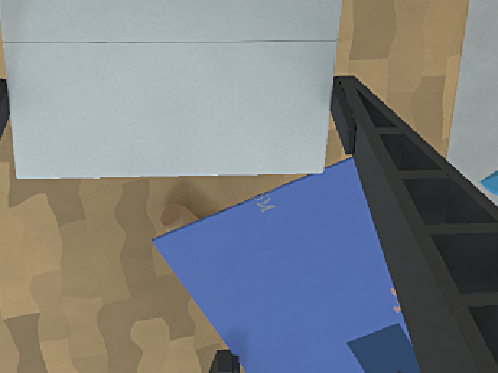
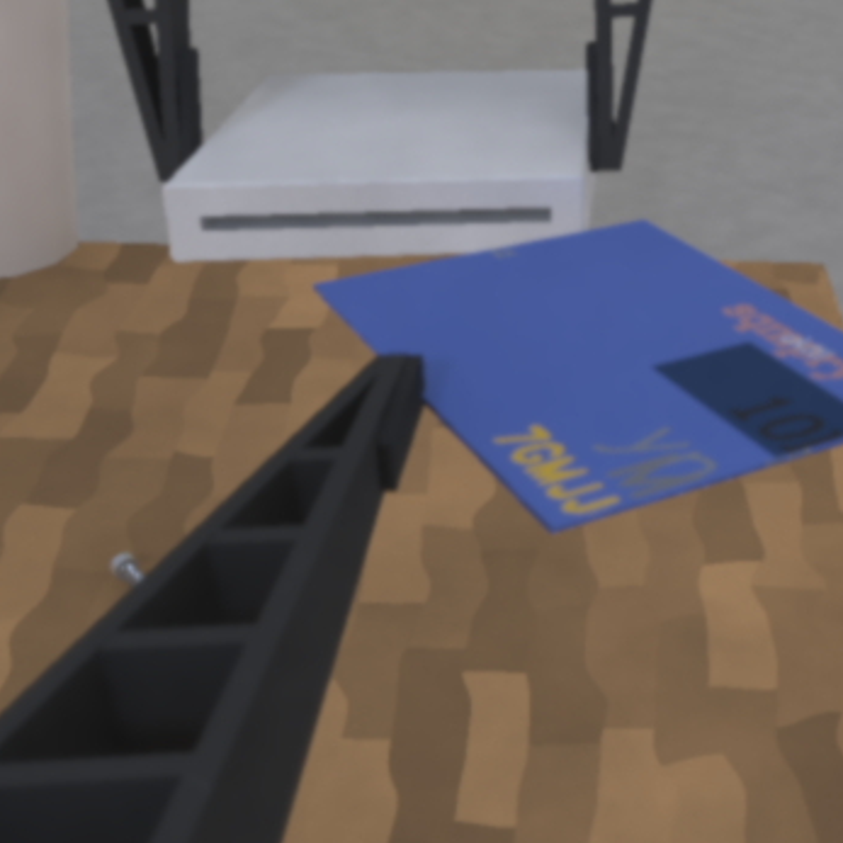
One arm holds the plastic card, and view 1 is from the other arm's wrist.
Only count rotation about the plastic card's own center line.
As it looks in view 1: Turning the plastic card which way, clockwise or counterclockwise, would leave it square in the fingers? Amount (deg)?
Counterclockwise, 1°

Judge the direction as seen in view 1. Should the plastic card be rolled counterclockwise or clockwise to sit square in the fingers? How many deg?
Counterclockwise, 1°

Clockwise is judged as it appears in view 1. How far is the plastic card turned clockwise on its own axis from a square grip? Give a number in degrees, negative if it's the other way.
1
